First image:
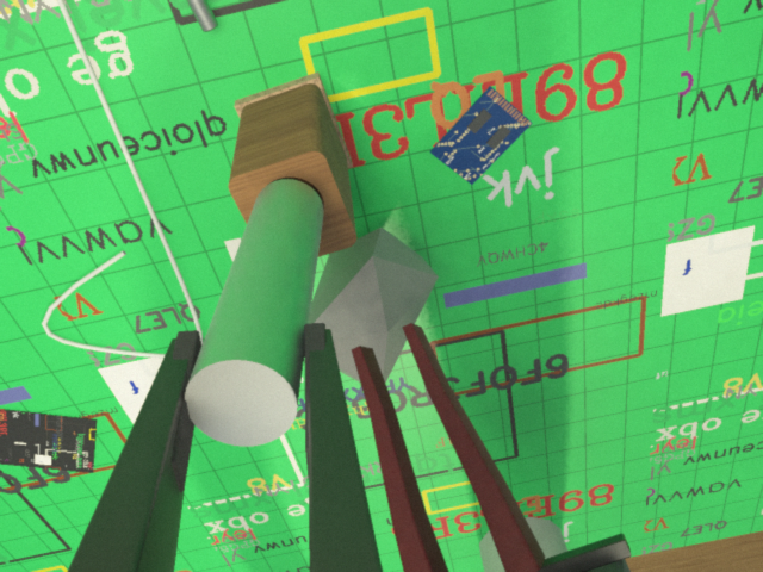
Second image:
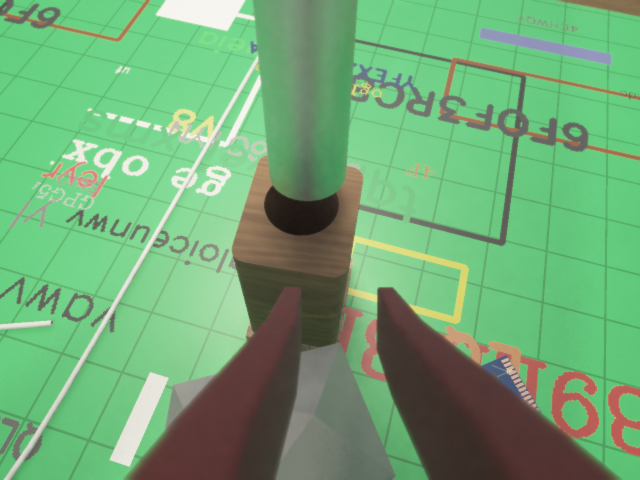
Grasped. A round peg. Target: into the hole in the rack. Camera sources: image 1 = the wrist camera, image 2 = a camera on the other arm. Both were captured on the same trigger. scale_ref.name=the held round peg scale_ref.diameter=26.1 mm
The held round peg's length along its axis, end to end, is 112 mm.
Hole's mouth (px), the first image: (291, 206)
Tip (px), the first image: (289, 211)
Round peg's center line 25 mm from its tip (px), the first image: (282, 240)
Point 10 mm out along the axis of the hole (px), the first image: (290, 219)
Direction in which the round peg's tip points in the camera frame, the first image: [-0.02, -0.50, 0.86]
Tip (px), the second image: (307, 172)
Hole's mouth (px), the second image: (301, 203)
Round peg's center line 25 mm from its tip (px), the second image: (307, 112)
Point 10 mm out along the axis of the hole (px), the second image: (301, 186)
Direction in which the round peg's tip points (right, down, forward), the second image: [-0.01, 0.62, 0.79]
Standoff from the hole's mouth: 12 mm
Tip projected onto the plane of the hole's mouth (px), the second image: (307, 193)
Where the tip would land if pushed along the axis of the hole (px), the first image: (289, 195)

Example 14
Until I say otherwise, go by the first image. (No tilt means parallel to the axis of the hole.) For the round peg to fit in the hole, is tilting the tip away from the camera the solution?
No

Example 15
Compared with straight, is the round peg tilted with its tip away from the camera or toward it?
It's tilted with its tip away from the camera.

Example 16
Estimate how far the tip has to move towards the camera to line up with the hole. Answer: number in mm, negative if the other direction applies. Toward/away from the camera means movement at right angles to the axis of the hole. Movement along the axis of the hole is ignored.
-5

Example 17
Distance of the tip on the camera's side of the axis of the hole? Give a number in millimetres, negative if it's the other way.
+5

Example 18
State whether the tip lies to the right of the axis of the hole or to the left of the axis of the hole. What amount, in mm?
1 mm left

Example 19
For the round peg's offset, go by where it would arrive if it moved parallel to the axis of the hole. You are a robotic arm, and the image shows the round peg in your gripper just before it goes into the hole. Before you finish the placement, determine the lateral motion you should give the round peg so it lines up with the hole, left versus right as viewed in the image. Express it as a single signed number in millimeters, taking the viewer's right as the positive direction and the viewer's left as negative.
+1 mm

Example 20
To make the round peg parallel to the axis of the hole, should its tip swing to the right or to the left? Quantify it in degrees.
5° left

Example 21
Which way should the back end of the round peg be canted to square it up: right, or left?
It should be canted right.

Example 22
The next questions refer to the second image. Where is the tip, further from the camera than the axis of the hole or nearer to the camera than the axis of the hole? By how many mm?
4 mm further

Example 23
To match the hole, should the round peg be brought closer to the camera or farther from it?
Closer
